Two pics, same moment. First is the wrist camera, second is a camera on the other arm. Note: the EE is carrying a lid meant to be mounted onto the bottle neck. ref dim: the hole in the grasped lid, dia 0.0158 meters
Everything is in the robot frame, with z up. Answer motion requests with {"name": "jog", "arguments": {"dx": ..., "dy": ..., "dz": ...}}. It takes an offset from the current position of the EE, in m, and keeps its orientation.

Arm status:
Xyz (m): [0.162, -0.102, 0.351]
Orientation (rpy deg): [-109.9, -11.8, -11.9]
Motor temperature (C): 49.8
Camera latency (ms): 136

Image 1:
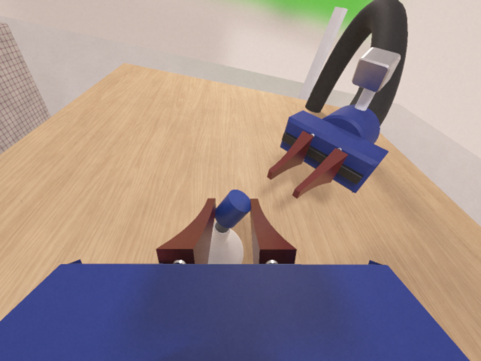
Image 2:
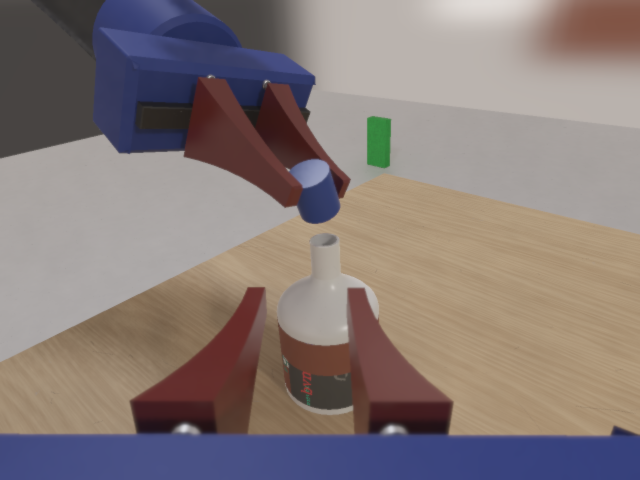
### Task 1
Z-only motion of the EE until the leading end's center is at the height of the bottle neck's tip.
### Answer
{"name": "jog", "arguments": {"dx": 0.000, "dy": 0.000, "dz": -0.016}}
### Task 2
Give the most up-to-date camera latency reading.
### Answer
136 ms
